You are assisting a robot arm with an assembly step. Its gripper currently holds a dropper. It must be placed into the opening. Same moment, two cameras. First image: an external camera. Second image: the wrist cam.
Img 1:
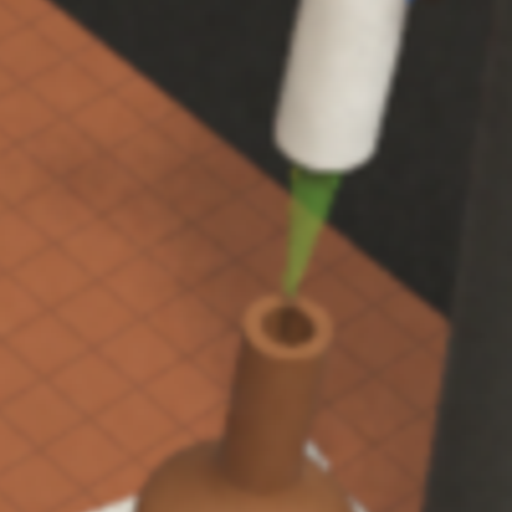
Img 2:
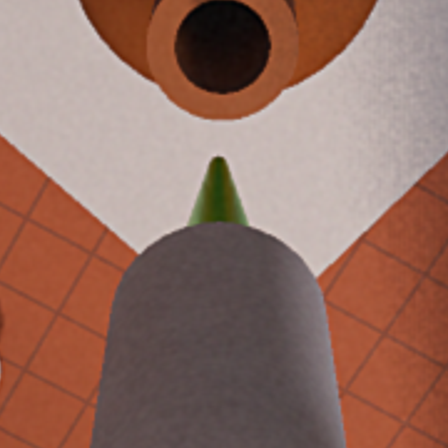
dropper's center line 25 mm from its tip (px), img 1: [309, 199]
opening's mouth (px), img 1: [288, 326]
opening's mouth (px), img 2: [222, 46]

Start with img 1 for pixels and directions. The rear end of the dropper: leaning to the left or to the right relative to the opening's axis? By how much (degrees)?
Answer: 0.8° right
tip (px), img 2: [218, 165]
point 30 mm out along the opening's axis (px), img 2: [218, 123]

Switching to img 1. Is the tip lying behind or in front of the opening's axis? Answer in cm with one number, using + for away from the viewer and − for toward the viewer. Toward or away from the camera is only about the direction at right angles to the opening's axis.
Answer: -0.79

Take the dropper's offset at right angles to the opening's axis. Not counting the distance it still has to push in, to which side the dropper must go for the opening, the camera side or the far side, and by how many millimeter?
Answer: To the far side, 7.9 mm.

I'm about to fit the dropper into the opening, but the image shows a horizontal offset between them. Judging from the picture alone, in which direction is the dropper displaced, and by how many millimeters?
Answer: Left, 1.2 mm.

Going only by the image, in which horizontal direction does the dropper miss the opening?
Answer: Leftward
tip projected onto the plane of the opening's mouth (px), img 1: [276, 354]
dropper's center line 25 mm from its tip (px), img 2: [218, 250]
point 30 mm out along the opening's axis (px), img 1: [310, 220]
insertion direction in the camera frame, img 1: [0.01, 0.64, 0.77]
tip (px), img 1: [289, 290]
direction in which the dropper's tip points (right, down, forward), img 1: [0.00, 0.63, 0.77]
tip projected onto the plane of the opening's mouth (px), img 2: [220, 115]
